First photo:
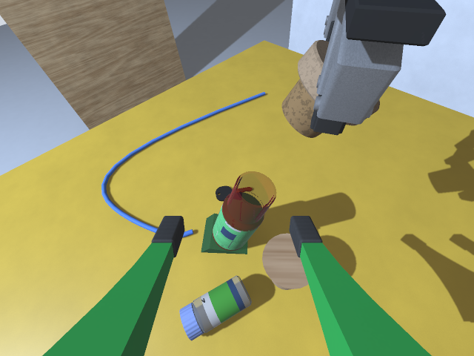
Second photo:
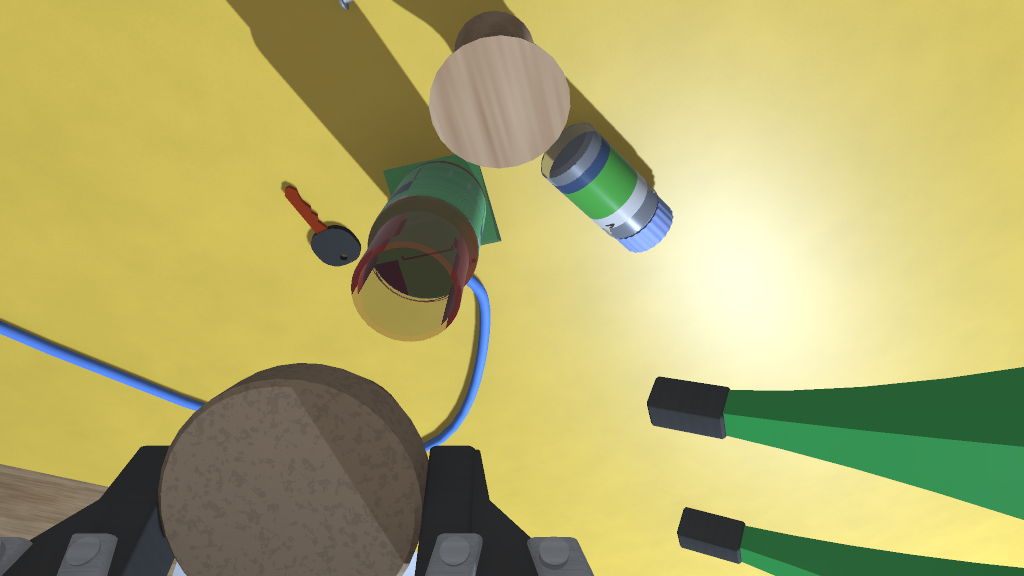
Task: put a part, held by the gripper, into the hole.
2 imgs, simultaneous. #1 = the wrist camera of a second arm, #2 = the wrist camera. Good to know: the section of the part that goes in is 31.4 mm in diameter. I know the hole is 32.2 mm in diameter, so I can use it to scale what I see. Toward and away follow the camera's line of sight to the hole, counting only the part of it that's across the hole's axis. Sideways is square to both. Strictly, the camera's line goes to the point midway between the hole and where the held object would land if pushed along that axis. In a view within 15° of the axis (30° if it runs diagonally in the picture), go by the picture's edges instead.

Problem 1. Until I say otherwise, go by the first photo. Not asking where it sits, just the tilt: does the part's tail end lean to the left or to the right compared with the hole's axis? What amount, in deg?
Right, 16°
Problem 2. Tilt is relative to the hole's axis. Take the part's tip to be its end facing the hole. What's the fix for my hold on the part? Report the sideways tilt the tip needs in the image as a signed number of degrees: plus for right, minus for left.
16°
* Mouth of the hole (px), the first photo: (256, 188)
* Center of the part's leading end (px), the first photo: (301, 117)
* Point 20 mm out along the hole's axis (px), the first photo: (264, 174)
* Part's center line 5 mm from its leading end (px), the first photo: (307, 111)
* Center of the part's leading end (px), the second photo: (344, 437)
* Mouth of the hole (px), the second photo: (406, 293)
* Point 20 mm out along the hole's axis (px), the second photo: (395, 320)
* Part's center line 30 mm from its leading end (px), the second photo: (292, 503)
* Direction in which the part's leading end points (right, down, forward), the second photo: [0.02, -0.14, 0.99]
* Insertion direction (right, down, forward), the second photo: [0.01, -0.41, 0.91]
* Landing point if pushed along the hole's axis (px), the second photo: (405, 288)
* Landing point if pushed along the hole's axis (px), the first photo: (258, 189)
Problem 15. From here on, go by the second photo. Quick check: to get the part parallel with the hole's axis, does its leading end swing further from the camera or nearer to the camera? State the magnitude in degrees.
Nearer, 15°
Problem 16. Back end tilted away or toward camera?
toward
